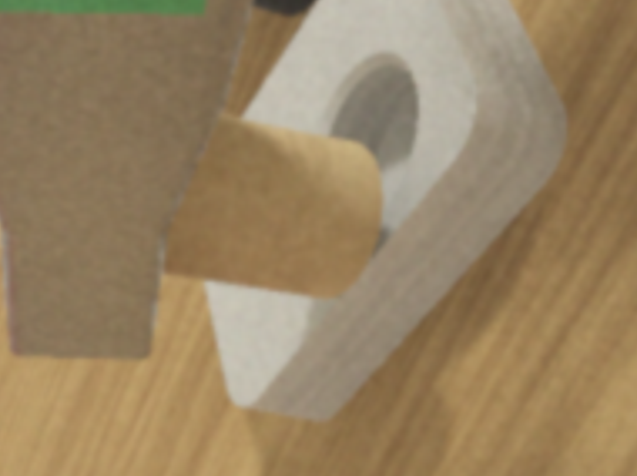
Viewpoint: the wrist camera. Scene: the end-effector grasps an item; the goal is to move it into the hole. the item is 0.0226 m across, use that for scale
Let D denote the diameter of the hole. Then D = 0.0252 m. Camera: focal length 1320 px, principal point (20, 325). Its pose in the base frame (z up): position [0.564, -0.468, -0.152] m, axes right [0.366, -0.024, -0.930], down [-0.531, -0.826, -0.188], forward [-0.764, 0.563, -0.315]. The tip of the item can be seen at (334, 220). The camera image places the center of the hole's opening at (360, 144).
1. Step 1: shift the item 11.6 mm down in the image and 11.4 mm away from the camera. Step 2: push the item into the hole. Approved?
No. That move goes the wrong way. Tilt the item's back end 3° up in the image and 2° away from the camera, pivoting on its tip. Shift the item 11.6 mm up in the image and 11.4 mm away from the camera. Then guide it straight in.
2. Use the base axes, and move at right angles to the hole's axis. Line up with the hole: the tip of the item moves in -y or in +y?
+y
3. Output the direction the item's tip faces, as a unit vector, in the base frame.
[0.01, 0.07, -1.00]
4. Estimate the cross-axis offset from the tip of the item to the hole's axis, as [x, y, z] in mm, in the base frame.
[0.5, 16.2, 0.0]
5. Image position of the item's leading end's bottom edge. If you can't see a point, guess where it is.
(315, 297)
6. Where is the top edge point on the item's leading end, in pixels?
(354, 142)
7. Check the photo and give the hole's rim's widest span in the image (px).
170 px
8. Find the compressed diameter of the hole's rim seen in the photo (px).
87 px
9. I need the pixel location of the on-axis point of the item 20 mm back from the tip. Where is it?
(210, 197)
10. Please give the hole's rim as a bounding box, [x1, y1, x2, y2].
[313, 61, 412, 225]
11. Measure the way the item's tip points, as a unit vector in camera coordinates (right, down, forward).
[0.93, 0.13, 0.35]
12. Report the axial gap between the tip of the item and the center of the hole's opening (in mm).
7.2 mm
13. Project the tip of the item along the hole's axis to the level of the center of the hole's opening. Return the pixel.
(377, 231)
